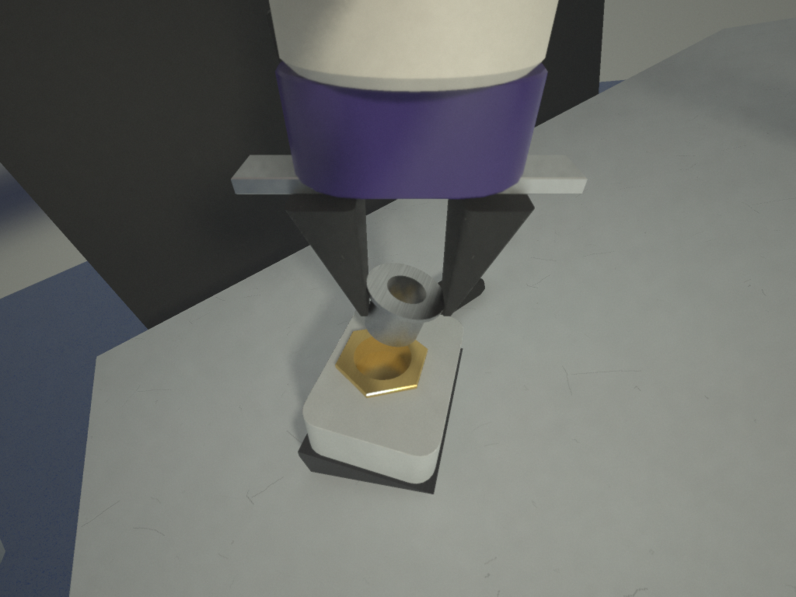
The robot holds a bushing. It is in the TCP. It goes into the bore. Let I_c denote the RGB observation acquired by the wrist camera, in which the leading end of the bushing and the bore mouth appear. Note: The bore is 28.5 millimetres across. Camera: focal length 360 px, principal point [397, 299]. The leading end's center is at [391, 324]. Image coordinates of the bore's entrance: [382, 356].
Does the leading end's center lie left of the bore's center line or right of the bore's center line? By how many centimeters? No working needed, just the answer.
0.41 cm right
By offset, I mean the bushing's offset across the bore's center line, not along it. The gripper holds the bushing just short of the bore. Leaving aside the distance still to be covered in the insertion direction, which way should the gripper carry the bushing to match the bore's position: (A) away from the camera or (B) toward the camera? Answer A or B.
B
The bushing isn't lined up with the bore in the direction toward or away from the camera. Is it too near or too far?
Too far
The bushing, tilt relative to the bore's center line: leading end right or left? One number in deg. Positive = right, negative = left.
-15
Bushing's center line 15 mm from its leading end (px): [400, 303]
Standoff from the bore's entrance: 1.25 cm
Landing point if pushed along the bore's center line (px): [391, 342]
